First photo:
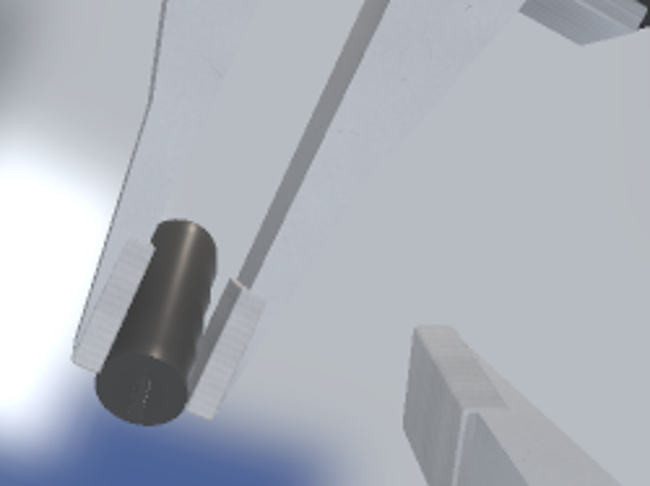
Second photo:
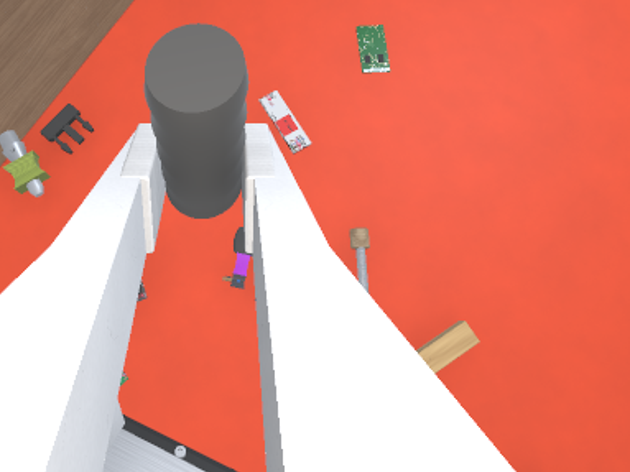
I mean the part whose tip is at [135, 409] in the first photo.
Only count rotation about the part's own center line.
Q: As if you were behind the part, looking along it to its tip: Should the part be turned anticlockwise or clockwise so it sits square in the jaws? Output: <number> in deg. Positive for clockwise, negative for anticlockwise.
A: -11
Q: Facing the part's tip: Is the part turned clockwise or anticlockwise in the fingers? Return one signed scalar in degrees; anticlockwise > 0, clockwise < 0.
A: +11
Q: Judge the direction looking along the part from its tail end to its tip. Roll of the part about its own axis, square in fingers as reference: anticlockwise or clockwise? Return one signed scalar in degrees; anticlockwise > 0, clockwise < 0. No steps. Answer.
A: -11
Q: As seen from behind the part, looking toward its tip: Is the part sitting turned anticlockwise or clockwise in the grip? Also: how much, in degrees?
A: 11° clockwise
